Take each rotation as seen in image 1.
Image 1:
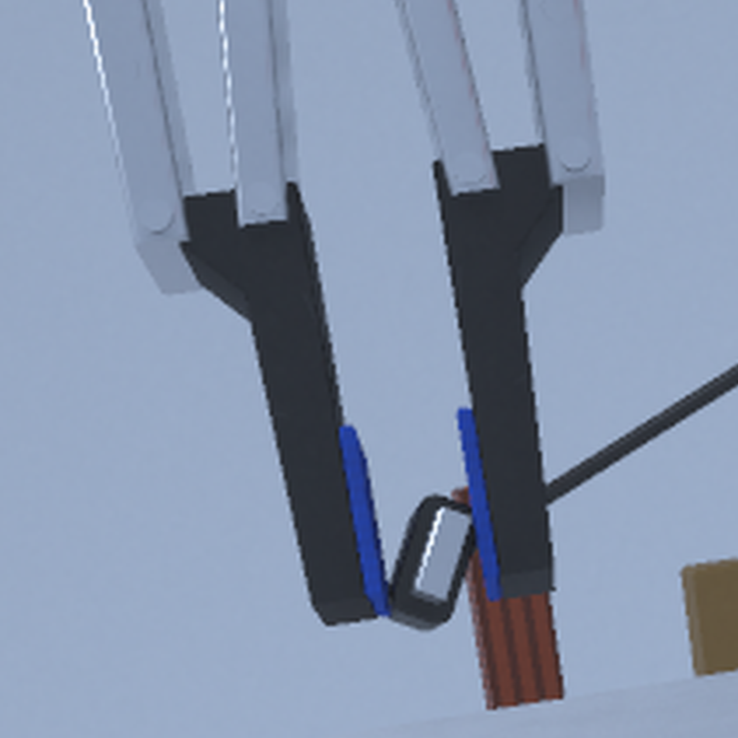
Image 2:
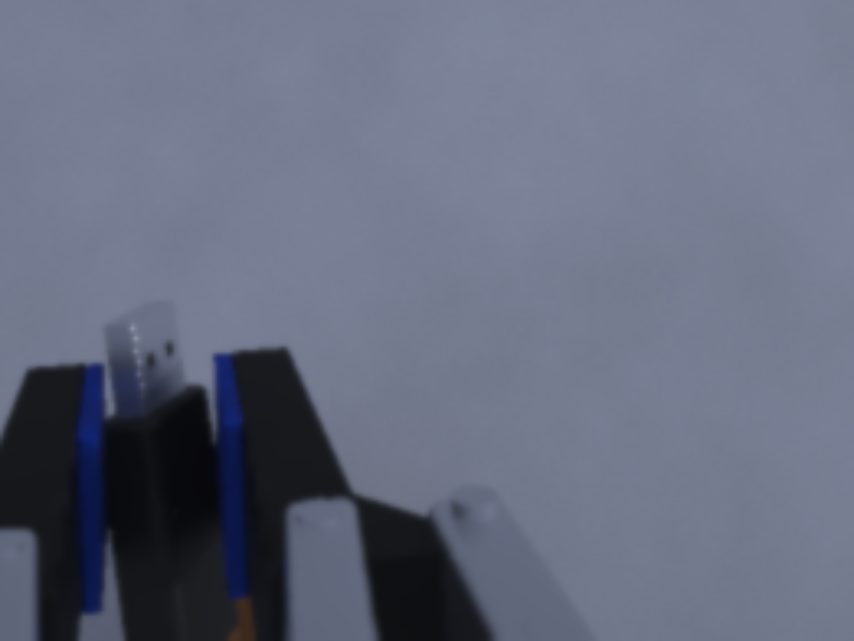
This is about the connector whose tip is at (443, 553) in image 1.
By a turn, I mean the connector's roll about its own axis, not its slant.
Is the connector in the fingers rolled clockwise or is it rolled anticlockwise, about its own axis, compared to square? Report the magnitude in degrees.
28 deg clockwise
